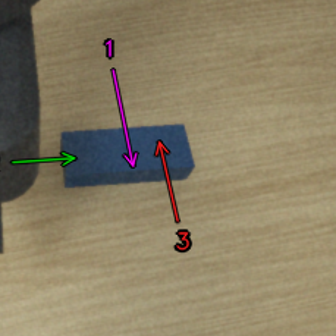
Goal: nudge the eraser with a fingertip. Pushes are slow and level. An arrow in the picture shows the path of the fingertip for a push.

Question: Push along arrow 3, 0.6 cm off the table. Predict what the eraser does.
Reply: It slides, and turns counterclockwise by about 45° (seen from above).
